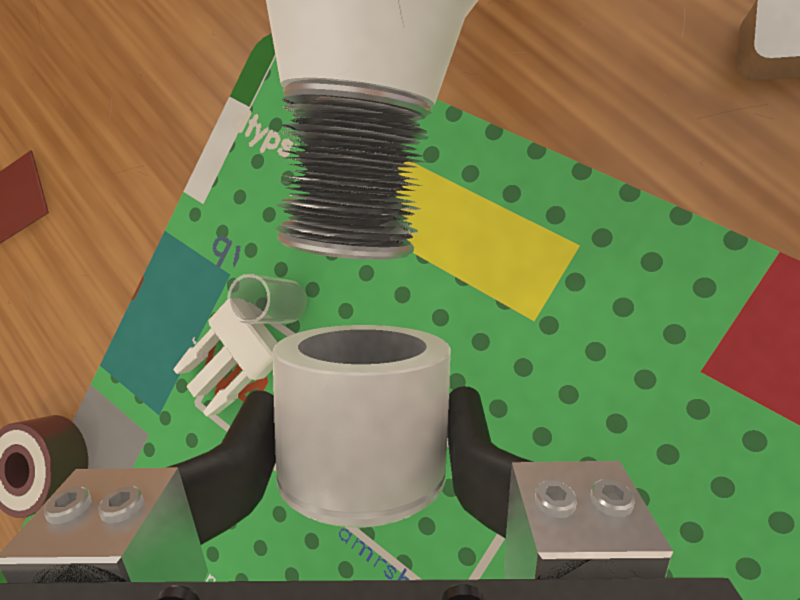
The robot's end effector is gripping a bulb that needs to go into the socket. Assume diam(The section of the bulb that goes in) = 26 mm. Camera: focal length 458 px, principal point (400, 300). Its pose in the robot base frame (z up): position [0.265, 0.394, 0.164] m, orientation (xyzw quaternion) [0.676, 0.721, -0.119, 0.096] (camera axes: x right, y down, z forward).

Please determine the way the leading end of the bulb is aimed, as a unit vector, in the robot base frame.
[0.96, -0.13, -0.25]
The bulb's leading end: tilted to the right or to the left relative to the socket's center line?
Left
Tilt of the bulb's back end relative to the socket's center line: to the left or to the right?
Right
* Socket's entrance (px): (363, 344)
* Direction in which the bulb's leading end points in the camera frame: [-0.11, 0.96, 0.25]
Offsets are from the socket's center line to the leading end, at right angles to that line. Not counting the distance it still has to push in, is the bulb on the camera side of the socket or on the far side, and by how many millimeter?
On the camera side, 10.1 mm.
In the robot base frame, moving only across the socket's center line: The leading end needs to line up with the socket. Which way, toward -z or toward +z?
-z
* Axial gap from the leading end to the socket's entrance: 0.0216 m
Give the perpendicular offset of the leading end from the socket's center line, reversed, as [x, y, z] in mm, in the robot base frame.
[-2.1, -1.0, -10.4]
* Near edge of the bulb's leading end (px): (344, 258)
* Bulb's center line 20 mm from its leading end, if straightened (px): (346, 133)
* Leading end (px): (346, 246)
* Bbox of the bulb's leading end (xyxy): [281, 236, 409, 259]
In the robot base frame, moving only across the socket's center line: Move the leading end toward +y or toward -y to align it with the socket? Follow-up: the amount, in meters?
0.0010 m -y
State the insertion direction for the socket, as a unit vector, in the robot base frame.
[0.98, -0.01, -0.20]
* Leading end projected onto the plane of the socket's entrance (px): (346, 358)
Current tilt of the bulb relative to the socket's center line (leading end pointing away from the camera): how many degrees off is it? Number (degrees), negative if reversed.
5
